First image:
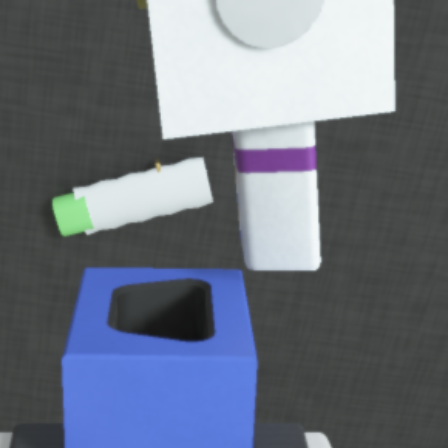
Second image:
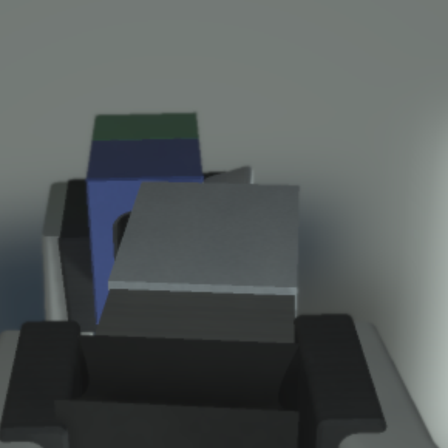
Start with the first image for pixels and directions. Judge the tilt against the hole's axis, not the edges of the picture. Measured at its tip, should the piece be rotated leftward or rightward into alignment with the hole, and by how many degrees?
Leftward, 7.2°
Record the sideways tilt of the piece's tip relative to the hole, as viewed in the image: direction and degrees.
Right, 7.2°
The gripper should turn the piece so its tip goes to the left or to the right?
So the tip goes to the left.
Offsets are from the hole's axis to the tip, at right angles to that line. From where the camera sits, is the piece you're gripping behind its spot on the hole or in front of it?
Behind
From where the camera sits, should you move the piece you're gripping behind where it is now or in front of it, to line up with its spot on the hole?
In front
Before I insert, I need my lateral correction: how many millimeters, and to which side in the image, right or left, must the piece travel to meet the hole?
13.8 mm, left
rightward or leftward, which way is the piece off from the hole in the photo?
rightward
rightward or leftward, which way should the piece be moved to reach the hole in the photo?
leftward
